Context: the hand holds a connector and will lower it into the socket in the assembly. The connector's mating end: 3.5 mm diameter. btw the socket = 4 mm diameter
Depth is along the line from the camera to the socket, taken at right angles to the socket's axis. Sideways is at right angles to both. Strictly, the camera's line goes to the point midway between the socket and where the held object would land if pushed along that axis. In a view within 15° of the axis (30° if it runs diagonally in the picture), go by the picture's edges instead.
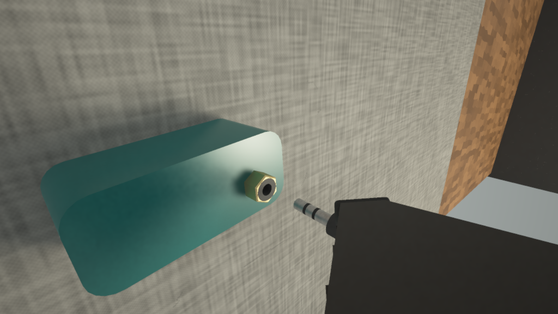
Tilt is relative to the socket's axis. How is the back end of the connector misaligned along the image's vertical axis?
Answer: Tilted down
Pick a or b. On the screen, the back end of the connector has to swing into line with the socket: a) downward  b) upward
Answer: b
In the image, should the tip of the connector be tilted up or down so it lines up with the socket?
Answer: down
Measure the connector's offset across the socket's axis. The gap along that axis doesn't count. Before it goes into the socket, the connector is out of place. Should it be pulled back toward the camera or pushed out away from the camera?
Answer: Pulled back
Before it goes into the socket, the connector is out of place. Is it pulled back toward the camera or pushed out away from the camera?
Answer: Pushed out
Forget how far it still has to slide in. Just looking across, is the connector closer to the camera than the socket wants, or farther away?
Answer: farther away
